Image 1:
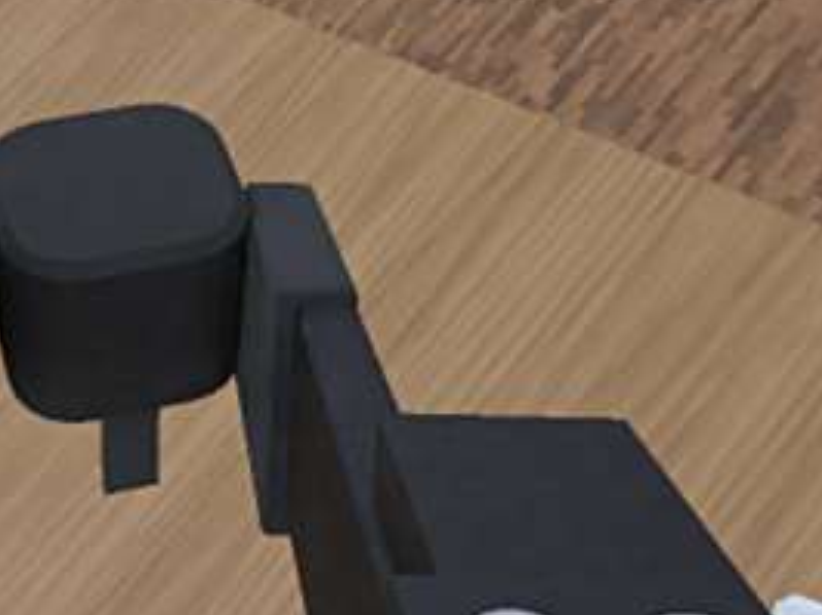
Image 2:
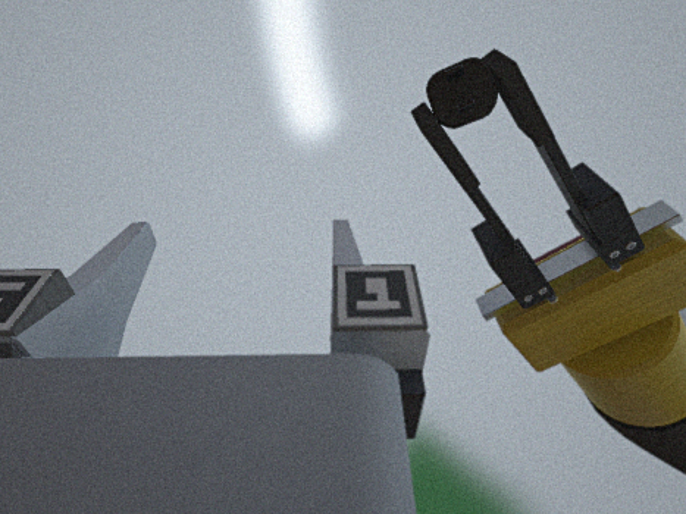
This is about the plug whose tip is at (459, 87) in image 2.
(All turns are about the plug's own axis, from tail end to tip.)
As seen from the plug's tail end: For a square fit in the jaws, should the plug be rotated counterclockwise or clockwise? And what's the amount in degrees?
clockwise, 15°
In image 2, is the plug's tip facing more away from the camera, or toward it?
toward
